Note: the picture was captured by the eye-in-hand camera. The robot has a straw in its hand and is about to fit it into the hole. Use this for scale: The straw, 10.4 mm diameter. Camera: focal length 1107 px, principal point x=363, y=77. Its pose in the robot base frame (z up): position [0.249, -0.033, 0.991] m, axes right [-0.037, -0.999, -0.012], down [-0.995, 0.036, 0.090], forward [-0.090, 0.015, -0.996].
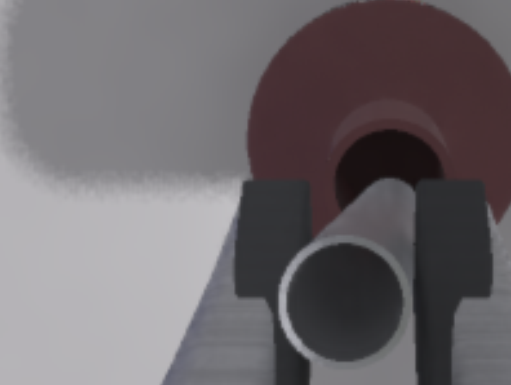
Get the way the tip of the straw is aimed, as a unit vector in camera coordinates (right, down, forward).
[0.05, 0.05, 1.00]

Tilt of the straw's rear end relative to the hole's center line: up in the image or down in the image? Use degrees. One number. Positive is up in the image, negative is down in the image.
8

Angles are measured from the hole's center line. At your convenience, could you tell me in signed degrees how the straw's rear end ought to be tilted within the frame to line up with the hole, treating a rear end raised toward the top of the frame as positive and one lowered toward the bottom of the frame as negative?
-8°

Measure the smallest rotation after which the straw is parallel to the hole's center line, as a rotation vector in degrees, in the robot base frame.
[2, -8, 0]

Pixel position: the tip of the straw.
x=389, y=207

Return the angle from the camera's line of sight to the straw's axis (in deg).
4 degrees

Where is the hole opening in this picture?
x=389, y=184

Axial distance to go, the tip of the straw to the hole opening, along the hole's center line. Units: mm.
Can't tell exactly when looking along the axis: roughly 0 to 6 mm. A look from the side would settle it.

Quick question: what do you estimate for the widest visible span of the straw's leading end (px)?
58 px

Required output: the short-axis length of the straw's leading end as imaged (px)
57 px

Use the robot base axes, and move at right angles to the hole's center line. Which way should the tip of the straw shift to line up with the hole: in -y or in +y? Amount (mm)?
-y, 0.2 mm

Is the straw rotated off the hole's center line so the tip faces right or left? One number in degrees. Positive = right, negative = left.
2

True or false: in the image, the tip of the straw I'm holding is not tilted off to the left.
True

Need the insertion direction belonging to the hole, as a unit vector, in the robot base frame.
[0.00, 0.00, -1.00]

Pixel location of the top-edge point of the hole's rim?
x=390, y=129

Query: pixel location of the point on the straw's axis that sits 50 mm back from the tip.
x=378, y=231

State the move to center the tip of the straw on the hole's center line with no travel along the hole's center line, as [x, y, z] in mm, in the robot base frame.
[3.8, -0.2, 0.0]

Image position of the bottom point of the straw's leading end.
x=389, y=236

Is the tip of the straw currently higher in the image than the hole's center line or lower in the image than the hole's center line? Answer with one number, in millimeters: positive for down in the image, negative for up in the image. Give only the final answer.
3.8

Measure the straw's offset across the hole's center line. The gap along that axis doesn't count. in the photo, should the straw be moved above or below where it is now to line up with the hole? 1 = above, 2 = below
1

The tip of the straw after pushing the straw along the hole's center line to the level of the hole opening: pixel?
x=389, y=205
